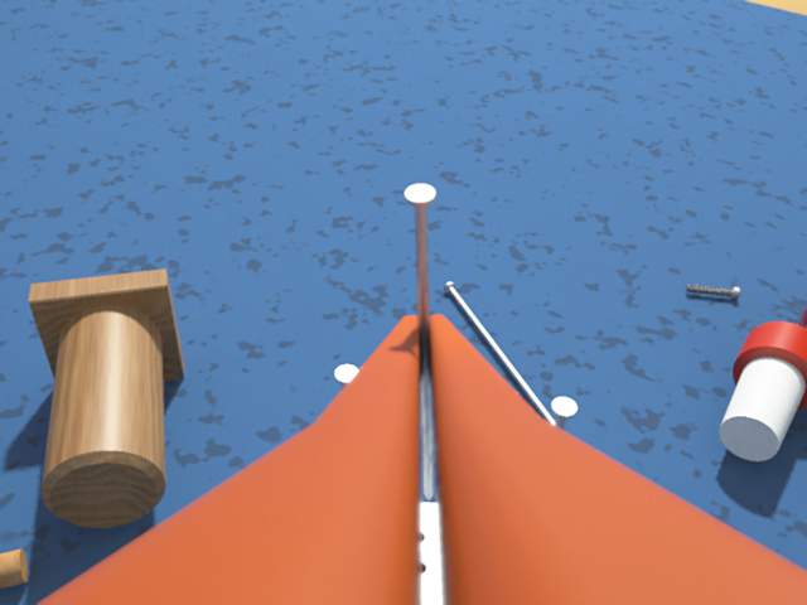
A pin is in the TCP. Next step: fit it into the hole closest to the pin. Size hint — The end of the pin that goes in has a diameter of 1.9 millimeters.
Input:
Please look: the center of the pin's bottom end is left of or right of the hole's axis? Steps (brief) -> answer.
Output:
Lower end at (429, 500), hole at (418, 537)
Gap along the axis ≈ 15.4 mm
Pushed straight in, it lands at (424, 545)
Its miss has a component of 7.4 px right
Scale that way ≈ 4.68 px/mm
Offset = 7.4 / 4.68 = 1.6 mm
So: Right

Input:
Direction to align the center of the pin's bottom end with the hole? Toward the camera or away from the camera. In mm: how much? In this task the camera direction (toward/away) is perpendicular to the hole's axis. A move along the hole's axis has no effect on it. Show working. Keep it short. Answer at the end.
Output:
Lower end at (429, 500), hole at (418, 537)
Gap along the axis ≈ 15.4 mm
Pushed straight in, it lands at (424, 545)
Its miss has a component of 7.3 px toward the camera
Scale that way ≈ 4.01 px/mm
Offset = 7.3 / 4.01 = 1.8 mm
So: Away, 1.8 mm

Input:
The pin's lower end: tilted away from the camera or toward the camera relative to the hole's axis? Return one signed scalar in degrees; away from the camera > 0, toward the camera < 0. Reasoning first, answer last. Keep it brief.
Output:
Lower end at (429, 500)
50 mm back along its center line: (423, 319)
If it were straight, that would be at (446, 308)
The difference has a component of 12.0 px toward the camera
At about 3.98 px/mm, that's 12.0 / 3.98 = 3.0 mm
Its top leans asin(3.0 / 50) = 3° that way, so its lower end points away from the camera
So: 3
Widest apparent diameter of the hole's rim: 15 px
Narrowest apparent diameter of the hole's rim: 13 px
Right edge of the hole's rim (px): (425, 537)
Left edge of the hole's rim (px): (410, 536)
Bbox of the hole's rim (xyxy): [410, 530, 425, 543]
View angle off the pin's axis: 34°
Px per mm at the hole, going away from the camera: 4.0
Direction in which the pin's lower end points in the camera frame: [0.04, 0.74, 0.67]
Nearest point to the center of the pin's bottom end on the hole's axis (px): (421, 492)
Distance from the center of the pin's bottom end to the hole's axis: 2.4 mm
